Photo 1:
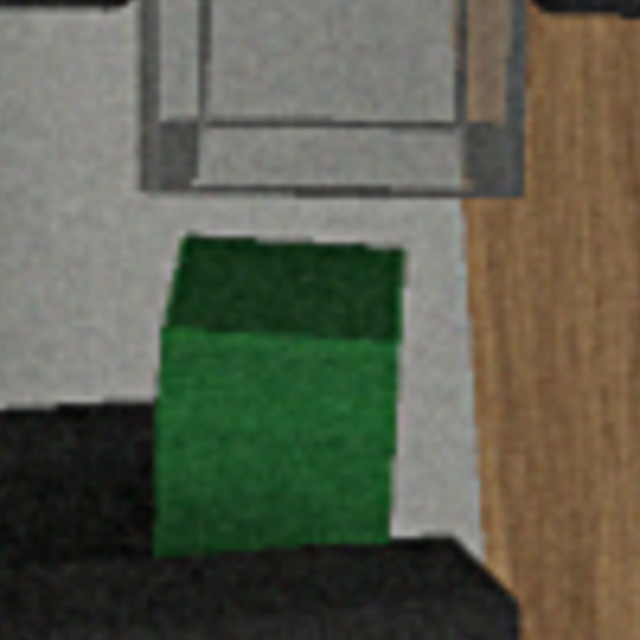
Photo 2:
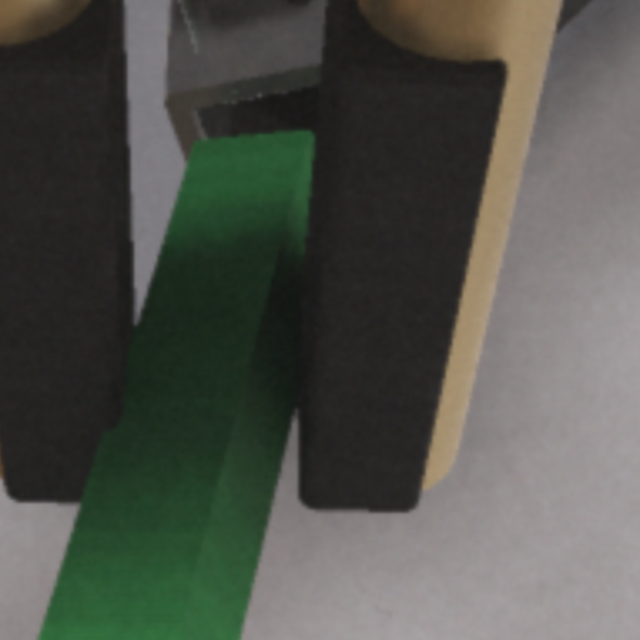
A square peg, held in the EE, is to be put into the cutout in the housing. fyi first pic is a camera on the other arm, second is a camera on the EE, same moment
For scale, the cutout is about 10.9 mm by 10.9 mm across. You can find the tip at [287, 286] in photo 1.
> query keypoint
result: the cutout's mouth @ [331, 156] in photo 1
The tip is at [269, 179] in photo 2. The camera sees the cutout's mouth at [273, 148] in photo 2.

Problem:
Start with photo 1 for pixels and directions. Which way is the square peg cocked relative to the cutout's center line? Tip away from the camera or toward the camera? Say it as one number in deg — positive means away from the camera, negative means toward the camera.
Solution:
-11
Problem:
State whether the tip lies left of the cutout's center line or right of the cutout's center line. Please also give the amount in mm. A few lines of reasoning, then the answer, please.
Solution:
Tip at [287, 286], cutout at [331, 156]
Gap along the axis ≈ 5.7 mm
Pushed straight in, it lands at [288, 156]
Its miss has a component of 43.2 px left
Scale that way ≈ 23.5 px/mm
Offset = 43.2 / 23.5 = 1.8 mm
=> Left, 1.8 mm
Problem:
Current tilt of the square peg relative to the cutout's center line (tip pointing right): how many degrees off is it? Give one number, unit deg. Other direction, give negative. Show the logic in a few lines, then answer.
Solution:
Tip at [287, 286]
10 mm back along its center line: [279, 490]
If it were straight, that would be at [285, 508]
The difference has a component of 6.6 px left
At about 22.76 px/mm, that's 6.6 / 22.76 = 0.3 mm
Its back end leans asin(0.3 / 10) = 2° that way, so its tip points right
=> 2
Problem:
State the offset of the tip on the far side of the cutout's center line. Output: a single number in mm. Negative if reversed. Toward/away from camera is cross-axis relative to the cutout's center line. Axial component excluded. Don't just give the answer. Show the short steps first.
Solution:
Photo 1: tip at [287, 286], cutout at [331, 156]
Photo 2: tip at [269, 179], cutout at [273, 148]
Let g be the gap along the axis, d the offset away from photo 1's camera, and s the offset to the right in photo 1
s ≈ -1.8 mm
In photo 1 it looks 5.6 mm out along the axis: 0.98 g - 0.21 d = 5.6
In photo 2 it looks -0.4 mm across the axis (right is positive): -0.97 d + 0.23 s = -0.4
Solving: g = 5.7 mm, d = 0.0 mm
=> 0.0
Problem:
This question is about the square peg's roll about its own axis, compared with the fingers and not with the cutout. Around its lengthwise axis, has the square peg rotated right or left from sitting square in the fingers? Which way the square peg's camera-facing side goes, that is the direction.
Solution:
Left
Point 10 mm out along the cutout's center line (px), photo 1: [329, 382]
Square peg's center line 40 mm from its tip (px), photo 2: [160, 575]
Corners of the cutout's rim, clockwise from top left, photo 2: [196, 112], [322, 87], [347, 183], [228, 205]
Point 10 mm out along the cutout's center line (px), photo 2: [273, 232]
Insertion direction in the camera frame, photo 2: [0.01, -0.85, 0.53]
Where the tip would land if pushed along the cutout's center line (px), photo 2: [269, 132]
